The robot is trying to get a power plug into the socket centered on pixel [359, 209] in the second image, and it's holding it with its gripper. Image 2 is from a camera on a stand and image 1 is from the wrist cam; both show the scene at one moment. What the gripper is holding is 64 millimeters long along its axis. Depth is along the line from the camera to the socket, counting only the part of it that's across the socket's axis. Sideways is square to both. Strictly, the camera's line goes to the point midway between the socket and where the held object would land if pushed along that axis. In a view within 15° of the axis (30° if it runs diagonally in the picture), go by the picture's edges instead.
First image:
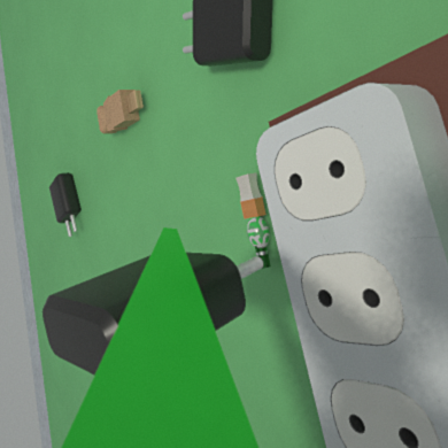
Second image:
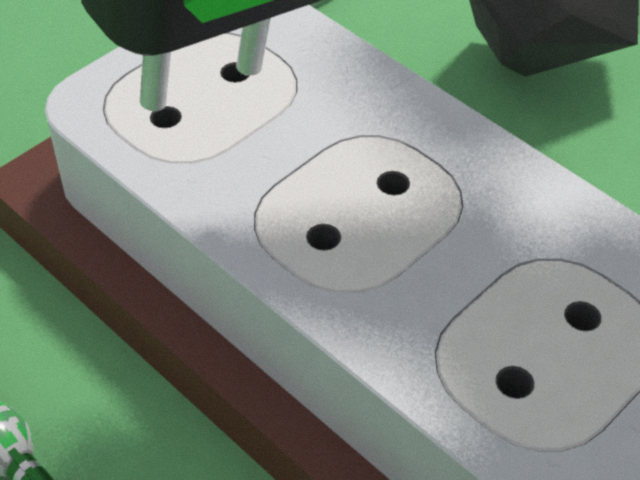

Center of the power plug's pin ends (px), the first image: [237, 260]
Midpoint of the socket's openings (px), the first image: [346, 298]
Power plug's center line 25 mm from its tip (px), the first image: [185, 286]
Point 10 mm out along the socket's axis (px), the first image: [328, 305]
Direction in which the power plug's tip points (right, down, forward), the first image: [0.73, -0.19, 0.66]
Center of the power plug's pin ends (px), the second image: [201, 85]
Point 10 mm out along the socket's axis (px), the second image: [361, 172]
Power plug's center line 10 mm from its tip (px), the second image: [207, 40]
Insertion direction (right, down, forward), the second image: [-0.01, 0.64, 0.77]
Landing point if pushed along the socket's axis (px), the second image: [212, 202]
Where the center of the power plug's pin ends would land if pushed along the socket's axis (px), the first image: [293, 245]
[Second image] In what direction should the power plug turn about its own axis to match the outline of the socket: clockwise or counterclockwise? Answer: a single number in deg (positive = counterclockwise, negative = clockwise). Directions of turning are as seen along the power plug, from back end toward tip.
9
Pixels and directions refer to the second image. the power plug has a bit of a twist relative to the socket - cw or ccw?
cw
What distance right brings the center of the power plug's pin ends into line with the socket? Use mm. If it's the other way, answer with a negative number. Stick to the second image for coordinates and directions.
27
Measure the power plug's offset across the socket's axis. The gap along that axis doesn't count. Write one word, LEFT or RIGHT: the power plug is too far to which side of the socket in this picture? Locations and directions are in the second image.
LEFT
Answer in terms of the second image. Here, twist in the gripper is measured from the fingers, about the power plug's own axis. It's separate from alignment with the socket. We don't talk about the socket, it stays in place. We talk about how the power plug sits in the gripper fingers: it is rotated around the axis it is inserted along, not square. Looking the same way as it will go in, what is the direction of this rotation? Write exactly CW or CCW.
CCW
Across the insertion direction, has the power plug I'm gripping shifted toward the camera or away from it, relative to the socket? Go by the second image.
It has shifted away from the camera.
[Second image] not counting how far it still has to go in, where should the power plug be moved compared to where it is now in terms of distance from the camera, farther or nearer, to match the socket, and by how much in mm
nearer, 2 mm
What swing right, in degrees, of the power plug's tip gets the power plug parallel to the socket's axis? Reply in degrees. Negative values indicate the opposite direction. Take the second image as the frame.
9
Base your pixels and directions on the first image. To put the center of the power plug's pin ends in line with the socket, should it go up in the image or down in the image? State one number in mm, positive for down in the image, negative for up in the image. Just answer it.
24
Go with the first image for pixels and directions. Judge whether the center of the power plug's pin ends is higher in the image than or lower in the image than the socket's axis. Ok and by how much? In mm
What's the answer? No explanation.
24 mm higher
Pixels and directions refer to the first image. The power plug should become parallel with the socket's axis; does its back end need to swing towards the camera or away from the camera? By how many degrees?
5° away
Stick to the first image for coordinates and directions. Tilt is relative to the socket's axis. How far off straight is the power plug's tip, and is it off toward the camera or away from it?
5°, away from the camera
